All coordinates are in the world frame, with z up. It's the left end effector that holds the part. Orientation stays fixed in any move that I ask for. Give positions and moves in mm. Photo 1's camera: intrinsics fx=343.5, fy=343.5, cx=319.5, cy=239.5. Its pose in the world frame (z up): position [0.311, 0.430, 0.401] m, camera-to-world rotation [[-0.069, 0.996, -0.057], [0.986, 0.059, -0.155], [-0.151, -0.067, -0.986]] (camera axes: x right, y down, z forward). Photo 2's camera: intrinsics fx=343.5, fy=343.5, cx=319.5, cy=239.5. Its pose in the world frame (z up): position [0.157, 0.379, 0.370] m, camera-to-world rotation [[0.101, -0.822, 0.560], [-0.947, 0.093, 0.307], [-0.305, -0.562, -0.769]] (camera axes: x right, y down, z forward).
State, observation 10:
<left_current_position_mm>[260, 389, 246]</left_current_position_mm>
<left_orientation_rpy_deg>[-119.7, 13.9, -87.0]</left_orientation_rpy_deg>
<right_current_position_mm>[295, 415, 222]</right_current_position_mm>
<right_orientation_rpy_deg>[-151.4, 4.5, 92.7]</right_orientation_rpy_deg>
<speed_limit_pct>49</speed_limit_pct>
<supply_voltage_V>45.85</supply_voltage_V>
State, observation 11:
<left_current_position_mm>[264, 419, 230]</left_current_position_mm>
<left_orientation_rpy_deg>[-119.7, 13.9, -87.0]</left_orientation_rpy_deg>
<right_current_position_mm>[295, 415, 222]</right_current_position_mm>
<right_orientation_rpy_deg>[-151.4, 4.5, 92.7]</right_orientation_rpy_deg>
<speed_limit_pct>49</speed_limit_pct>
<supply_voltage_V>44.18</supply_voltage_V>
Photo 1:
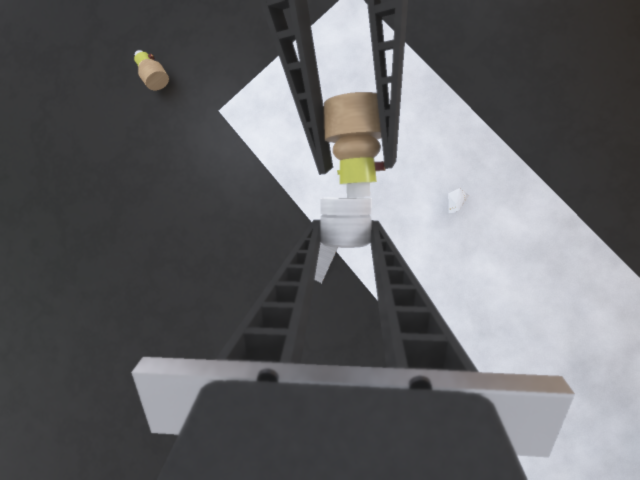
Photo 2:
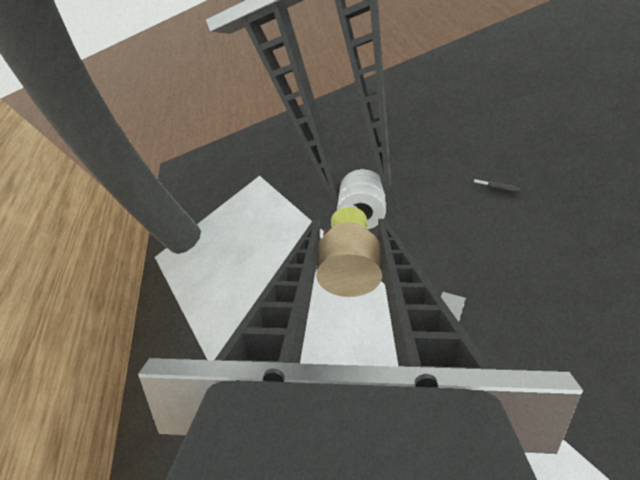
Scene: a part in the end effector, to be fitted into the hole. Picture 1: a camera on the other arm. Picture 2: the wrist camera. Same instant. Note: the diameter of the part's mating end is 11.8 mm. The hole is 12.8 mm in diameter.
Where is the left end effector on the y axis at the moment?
419

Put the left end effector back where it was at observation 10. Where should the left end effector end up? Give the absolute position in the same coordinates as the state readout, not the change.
[260, 389, 246]
